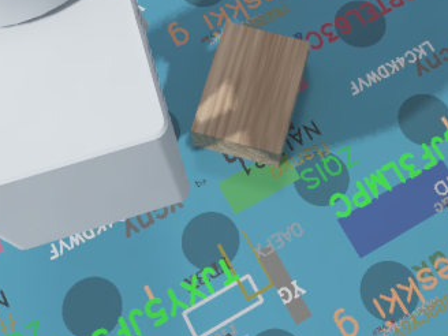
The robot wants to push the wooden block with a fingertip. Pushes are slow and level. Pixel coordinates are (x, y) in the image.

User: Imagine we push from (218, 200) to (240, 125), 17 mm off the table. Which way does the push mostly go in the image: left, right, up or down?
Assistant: up

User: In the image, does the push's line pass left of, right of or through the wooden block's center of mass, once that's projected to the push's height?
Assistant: Through it

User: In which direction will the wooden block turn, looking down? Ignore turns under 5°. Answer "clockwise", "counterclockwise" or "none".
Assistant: none
